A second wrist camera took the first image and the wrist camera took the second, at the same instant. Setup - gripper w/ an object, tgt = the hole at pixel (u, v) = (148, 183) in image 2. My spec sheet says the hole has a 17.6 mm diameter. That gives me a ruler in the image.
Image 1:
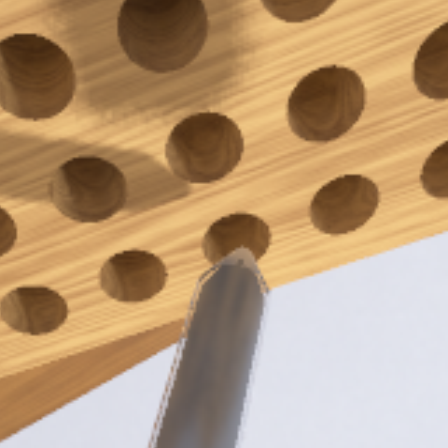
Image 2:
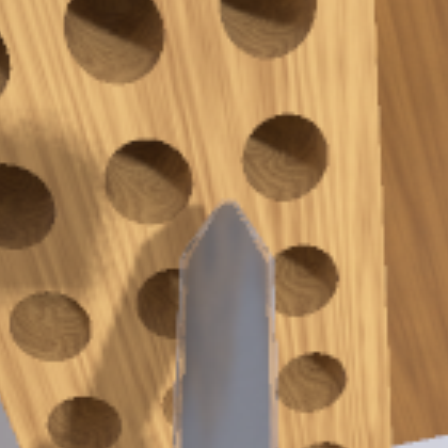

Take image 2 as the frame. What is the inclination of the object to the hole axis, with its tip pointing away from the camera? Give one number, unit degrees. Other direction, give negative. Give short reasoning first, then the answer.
If it were straight, the object would be seen about 24° from end-on
It's seen about 41° from end-on
Its tail end leans 41 - 24 = 17° away from the camera, so its tip points towards the camera
Answer: -17
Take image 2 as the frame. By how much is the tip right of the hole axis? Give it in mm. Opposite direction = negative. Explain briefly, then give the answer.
Tip at [227, 207], hole at [148, 183]
Gap along the axis ≈ 20.8 mm
Pushed straight in, it lands at [216, 163]
Its miss has a component of 69.8 px right
Scale that way ≈ 5.03 px/mm
Offset = 69.8 / 5.03 = 13.9 mm
Answer: 13.9
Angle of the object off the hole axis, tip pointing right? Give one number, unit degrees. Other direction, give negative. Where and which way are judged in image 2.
9
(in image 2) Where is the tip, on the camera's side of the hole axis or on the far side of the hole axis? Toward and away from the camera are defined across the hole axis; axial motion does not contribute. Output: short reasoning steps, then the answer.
Image 2: tip at [227, 207], hole at [148, 183]
Image 1: tip at [242, 254], hole at [204, 149]
Let g be the gap along the axis, d the offset away from image 2's camera, and s the offset to the right in image 2
s ≈ 13.9 mm
In image 2 it looks 5.1 mm out along the axis: 0.38 g + 0.92 d - 0.09 s = 5.1
In image 1 it looks 23.0 mm out along the axis: 0.56 g + 0.06 d + 0.83 s = 23.0
Solving: g = 20.6 mm, d = -1.6 mm
Answer: Camera's side
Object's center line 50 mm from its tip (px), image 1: [201, 423]
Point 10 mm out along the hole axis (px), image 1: [211, 176]
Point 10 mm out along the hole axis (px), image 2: [151, 204]
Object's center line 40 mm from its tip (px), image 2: [226, 384]
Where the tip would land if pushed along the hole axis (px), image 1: [227, 196]
